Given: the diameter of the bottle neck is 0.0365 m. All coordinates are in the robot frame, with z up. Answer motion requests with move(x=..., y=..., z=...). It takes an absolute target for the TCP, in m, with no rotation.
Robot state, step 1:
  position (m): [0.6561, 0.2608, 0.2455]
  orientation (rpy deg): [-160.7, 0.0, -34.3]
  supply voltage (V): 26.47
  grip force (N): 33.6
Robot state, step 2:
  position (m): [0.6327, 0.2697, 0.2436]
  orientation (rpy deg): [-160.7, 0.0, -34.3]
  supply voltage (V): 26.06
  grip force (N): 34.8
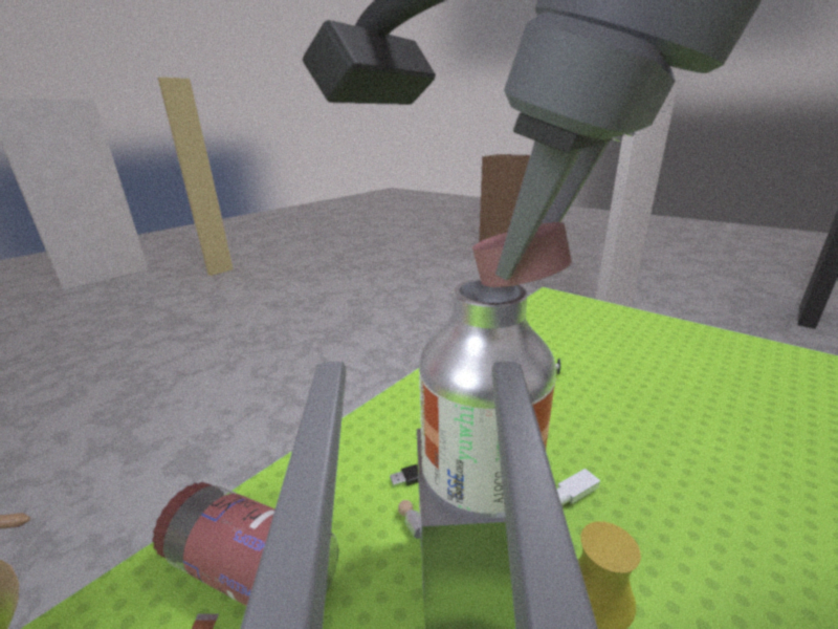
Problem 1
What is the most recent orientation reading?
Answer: [-160.7, 0.0, -34.3]
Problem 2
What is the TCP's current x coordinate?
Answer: 0.6327 m
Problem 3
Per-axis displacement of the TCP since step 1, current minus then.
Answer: [-0.0234, 0.0089, -0.0019]
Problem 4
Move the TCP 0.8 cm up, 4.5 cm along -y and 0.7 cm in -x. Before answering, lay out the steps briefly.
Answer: Now at [0.6327, 0.2697, 0.2436]
Move by [-0.0070, -0.0450, 0.0080]
x: 0.6327 - 0.0070 = 0.6257
y: 0.2697 - 0.0450 = 0.2247
z: 0.2436 + 0.0080 = 0.2516
Answer: move(x=0.6257, y=0.2247, z=0.2516)
